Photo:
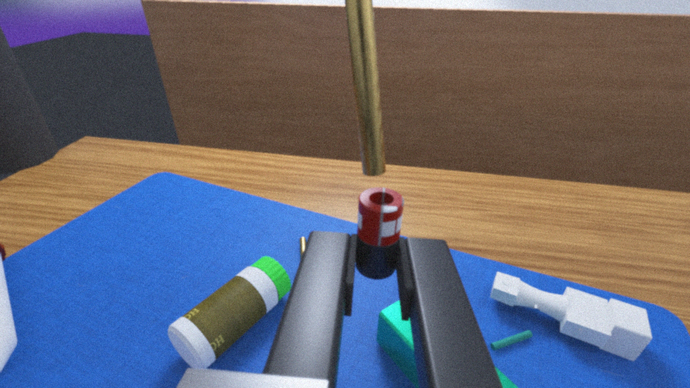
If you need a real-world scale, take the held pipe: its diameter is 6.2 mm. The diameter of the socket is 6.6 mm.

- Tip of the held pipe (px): (374, 171)
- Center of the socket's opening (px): (381, 198)
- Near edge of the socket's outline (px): (381, 205)
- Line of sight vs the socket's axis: 58°
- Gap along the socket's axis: 5 mm
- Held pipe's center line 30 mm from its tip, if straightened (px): (382, 52)
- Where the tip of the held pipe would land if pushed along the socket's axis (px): (373, 189)
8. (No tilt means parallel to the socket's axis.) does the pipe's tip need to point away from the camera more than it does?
yes
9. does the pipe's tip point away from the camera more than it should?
no
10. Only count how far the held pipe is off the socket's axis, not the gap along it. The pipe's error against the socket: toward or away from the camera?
Away
